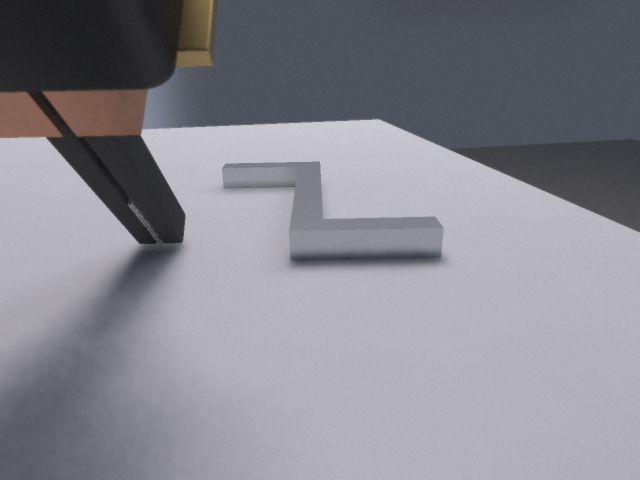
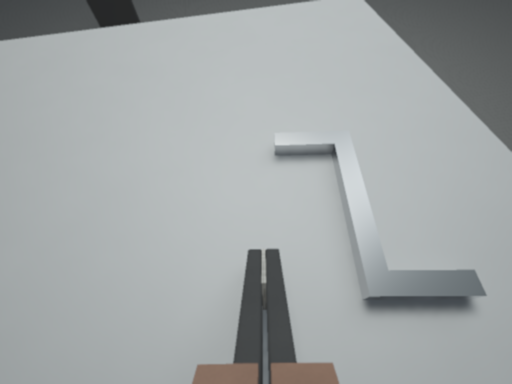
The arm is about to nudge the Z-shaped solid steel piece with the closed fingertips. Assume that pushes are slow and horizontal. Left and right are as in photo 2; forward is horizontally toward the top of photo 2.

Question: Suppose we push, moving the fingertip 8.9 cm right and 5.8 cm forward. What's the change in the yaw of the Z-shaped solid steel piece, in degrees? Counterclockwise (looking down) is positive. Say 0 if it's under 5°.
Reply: 0

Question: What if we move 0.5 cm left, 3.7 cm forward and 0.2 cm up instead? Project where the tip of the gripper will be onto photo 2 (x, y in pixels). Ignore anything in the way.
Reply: (256, 211)
